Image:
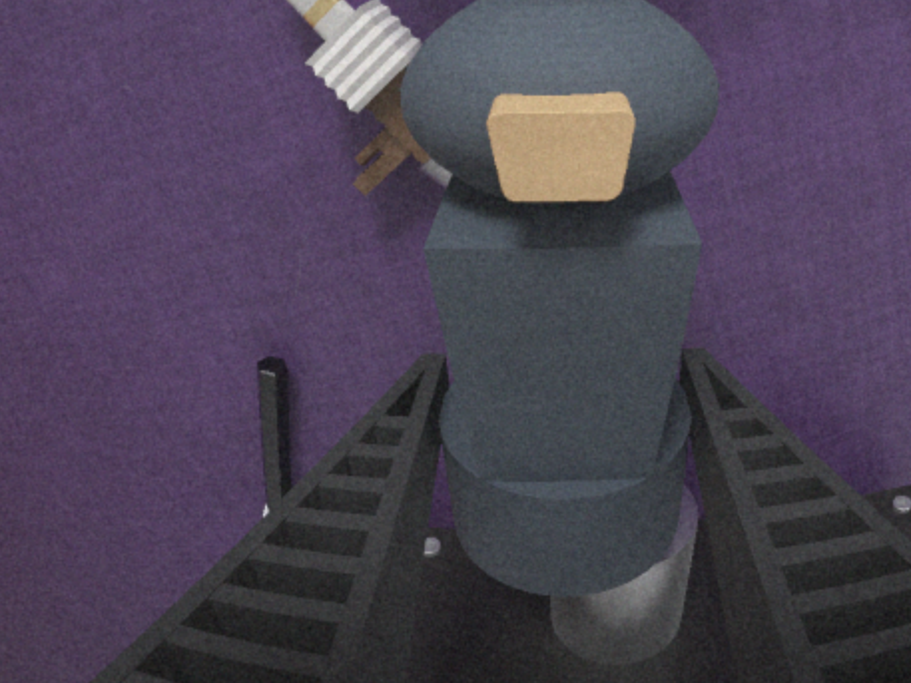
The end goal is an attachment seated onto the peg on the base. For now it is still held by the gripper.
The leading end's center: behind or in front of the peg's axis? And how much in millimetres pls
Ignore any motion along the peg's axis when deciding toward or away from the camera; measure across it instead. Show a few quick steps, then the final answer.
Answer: Leading end at [566, 511], peg at [622, 512]
Gap along the axis ≈ 5.8 mm
Pushed straight on, it lands at [566, 536]
Its miss has a component of 24.3 px toward the viewer
Scale that way ≈ 5.06 px/mm
Offset = 24.3 / 5.06 = 4.8 mm
Answer: In front, 4.8 mm
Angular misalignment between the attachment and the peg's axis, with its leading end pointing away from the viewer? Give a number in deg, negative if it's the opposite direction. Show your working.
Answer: If it were straight, the attachment would be seen about 41° from end-on
It's seen about 41° from end-on
Its back end leans 41 - 41 = 0°
Answer: 0
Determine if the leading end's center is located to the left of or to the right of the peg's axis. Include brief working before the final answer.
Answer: Leading end at [566, 511], peg at [622, 512]
Gap along the axis ≈ 5.8 mm
Pushed straight on, it lands at [566, 536]
Its miss has a component of 55.0 px to the left
Scale that way ≈ 7.09 px/mm
Offset = 55.0 / 7.09 = 7.8 mm
Answer: Left
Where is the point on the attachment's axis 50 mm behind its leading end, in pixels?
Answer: [561, 171]
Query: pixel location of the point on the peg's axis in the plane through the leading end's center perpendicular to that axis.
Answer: [623, 486]
